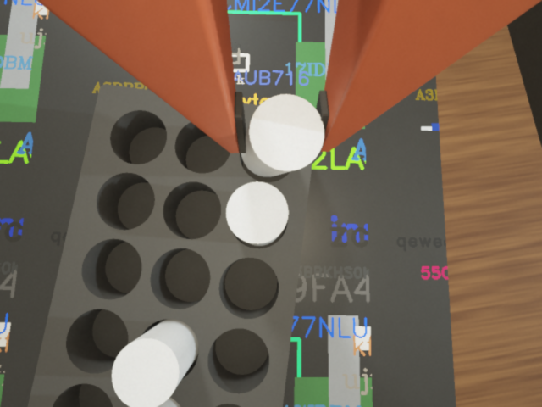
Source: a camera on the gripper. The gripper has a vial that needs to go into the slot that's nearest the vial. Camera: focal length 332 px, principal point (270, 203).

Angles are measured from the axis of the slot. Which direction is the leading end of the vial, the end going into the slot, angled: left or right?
left
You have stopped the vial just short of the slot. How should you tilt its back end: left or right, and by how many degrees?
Left, 7°
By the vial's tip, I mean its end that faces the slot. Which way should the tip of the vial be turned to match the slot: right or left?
Right
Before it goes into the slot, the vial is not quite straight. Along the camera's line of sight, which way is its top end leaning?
Toward the camera
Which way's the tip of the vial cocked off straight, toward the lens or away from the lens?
Away
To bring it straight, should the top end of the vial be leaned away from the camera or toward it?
Lean it 10 degrees away from the camera.
